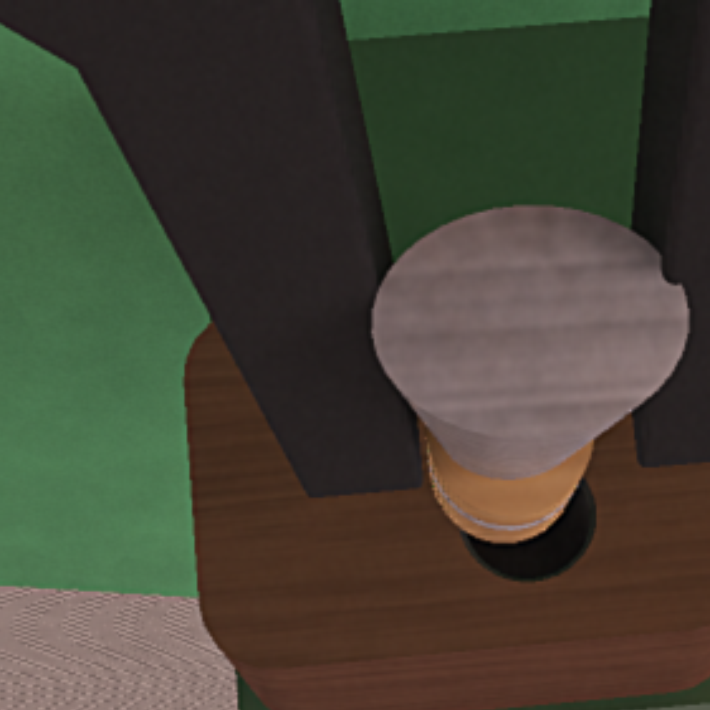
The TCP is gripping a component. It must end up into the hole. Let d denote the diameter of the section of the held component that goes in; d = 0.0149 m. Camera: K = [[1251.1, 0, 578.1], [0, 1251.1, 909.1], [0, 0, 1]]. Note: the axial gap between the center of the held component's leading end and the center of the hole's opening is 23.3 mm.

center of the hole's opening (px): [527, 515]
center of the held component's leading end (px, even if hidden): [502, 468]
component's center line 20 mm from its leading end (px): [511, 425]
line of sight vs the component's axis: 11°
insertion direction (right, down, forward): [-0.02, 0.12, 0.99]
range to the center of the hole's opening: 16.1 cm
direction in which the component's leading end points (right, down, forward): [-0.10, -0.16, 0.98]
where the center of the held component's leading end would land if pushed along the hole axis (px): [510, 559]
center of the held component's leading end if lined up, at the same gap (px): [521, 417]

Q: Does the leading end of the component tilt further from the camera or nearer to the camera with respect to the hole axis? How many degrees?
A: 17° further

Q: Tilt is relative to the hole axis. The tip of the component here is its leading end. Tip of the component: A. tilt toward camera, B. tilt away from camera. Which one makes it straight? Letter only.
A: A

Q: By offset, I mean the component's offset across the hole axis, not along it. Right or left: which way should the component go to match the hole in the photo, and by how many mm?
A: Right, 2.4 mm

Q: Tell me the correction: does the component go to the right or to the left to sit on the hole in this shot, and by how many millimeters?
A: To the right, 2.4 millimeters

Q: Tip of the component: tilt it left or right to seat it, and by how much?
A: Right by 4°

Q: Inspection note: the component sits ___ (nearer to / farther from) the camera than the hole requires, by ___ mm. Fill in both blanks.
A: Nearer to, 5.5 mm
